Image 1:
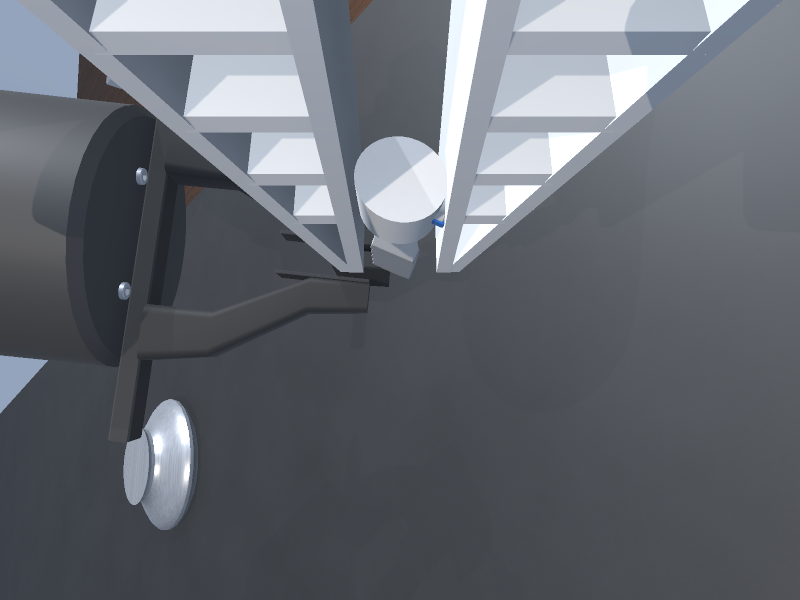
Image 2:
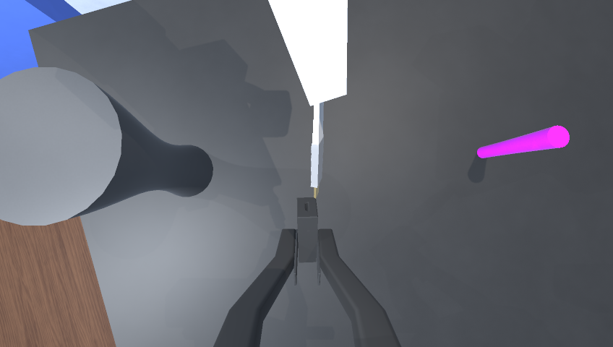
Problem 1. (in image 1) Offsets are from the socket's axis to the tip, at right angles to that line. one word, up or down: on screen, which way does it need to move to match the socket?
up
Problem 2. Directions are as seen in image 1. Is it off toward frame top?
No
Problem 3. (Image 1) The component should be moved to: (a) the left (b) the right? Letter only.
a
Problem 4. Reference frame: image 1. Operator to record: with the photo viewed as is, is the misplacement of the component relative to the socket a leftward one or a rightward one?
Rightward
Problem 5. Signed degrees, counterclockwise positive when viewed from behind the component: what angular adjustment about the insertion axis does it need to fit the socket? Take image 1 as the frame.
+20
